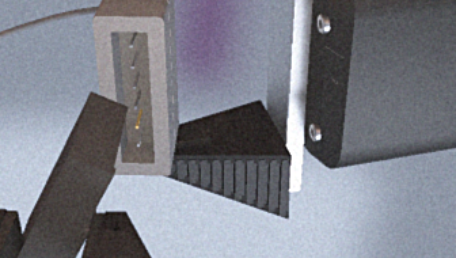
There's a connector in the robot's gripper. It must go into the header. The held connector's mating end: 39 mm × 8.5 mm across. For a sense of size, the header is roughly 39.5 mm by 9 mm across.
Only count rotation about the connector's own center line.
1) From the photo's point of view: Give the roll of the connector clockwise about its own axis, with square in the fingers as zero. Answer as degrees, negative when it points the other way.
27
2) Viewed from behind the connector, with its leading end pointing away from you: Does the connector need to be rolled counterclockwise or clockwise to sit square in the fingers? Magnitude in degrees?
27 degrees counterclockwise
